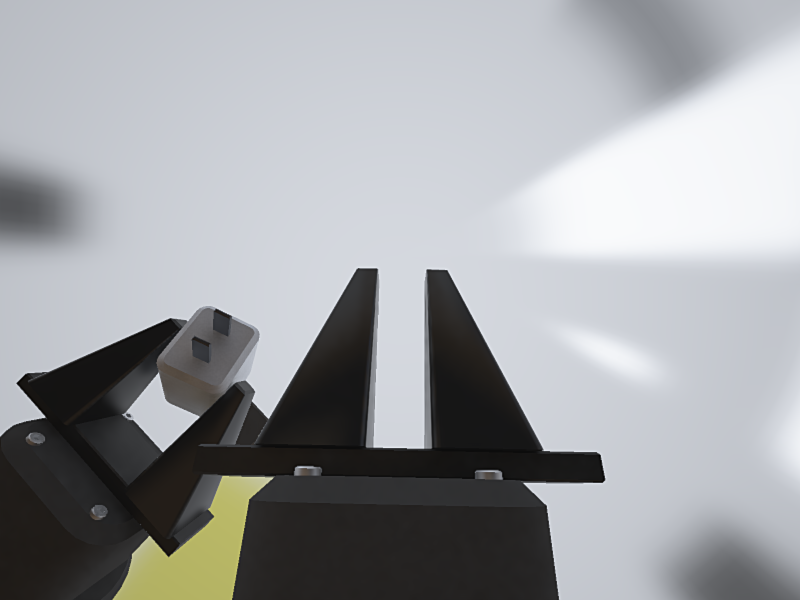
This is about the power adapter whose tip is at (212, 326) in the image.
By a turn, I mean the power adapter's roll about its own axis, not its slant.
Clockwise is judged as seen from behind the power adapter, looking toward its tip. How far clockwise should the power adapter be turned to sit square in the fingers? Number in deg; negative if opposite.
-21
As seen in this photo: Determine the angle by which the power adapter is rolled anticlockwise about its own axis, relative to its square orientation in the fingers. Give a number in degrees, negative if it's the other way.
21
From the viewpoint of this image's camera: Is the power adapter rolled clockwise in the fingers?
no
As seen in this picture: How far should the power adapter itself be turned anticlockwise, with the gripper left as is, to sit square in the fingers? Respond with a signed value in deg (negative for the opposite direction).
-21
